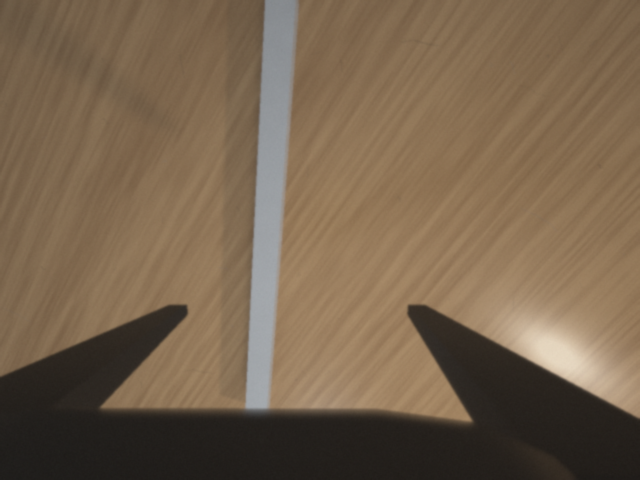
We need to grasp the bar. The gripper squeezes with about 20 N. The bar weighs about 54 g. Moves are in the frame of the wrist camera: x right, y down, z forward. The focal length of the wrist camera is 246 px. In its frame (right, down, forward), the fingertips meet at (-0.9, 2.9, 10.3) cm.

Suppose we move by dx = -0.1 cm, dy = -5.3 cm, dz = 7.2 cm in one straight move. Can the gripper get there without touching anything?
No.

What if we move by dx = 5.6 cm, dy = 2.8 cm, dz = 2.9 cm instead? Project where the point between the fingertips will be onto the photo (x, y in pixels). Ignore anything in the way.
(406, 345)

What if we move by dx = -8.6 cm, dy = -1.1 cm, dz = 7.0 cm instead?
(184, 265)

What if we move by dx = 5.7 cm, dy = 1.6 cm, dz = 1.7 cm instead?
(418, 332)

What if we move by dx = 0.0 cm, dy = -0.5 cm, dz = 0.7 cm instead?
(298, 293)

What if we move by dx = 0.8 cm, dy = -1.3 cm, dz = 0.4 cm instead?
(317, 277)

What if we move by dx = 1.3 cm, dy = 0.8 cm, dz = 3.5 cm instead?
(326, 305)

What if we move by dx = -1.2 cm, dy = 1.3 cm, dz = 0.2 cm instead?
(270, 338)

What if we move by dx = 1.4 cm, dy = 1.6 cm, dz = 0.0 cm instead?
(331, 347)
